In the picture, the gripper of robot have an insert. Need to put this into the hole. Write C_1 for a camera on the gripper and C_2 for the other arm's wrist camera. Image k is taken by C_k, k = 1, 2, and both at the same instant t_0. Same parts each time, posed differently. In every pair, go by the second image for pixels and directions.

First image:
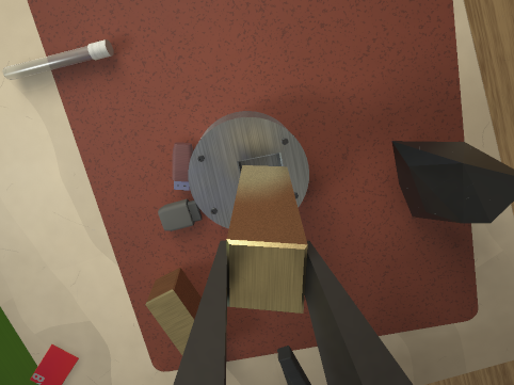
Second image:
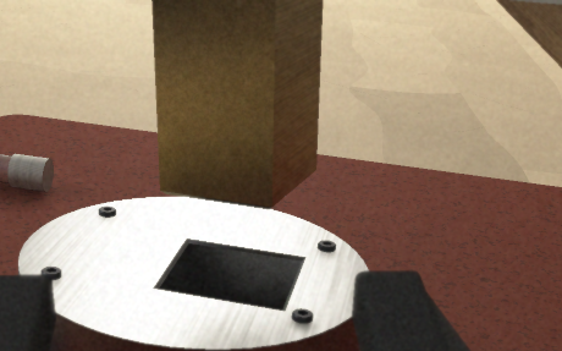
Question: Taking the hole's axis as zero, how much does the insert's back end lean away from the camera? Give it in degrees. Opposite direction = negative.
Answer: 1

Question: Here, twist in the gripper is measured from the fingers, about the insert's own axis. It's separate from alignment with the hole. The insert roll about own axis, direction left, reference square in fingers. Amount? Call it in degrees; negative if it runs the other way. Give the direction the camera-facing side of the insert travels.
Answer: 0

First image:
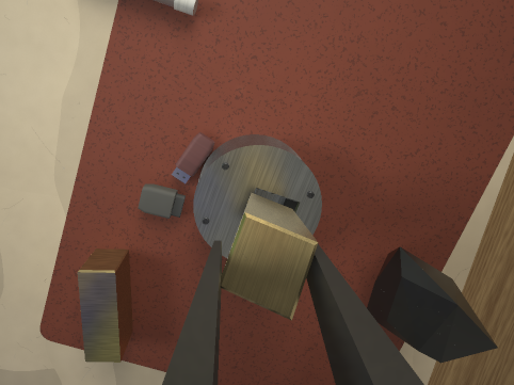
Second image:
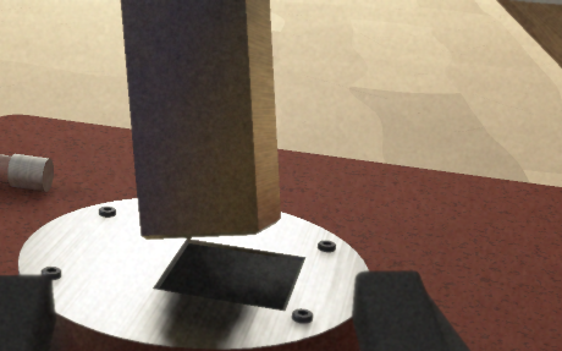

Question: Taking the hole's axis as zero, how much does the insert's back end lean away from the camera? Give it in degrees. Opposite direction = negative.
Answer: 17

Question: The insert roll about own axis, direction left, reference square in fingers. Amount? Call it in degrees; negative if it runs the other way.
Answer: 21

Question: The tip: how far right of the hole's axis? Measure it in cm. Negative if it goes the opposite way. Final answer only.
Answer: -0.6

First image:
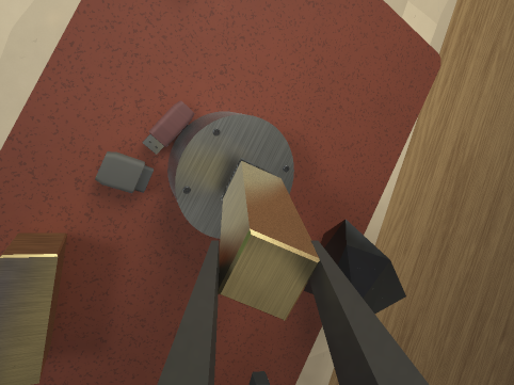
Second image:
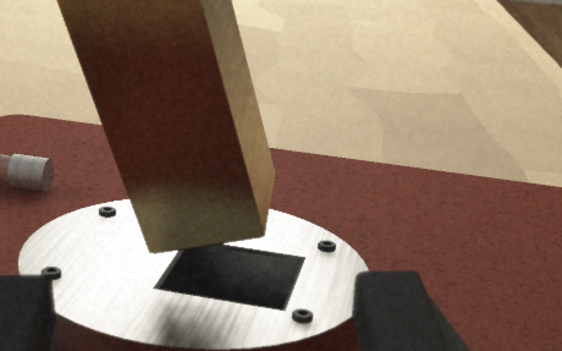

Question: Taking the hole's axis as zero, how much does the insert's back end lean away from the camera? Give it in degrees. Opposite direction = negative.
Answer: -10

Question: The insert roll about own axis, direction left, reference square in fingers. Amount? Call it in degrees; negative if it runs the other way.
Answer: 25

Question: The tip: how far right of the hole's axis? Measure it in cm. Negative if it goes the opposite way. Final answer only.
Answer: -0.6

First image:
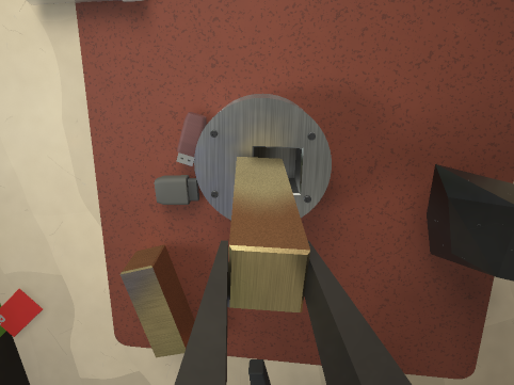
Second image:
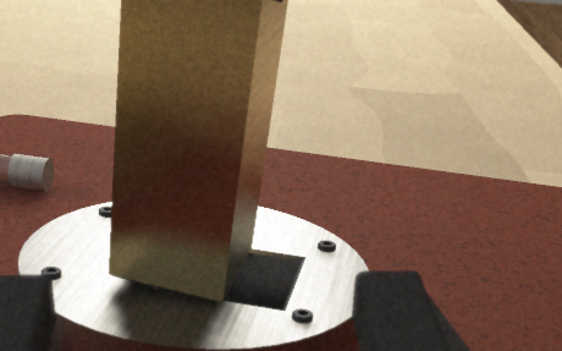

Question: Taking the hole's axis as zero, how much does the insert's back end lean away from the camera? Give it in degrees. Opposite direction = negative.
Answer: -6

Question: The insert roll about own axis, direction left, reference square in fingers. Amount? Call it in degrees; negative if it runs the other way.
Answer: 2

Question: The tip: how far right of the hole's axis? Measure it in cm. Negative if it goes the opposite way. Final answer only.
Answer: -1.3
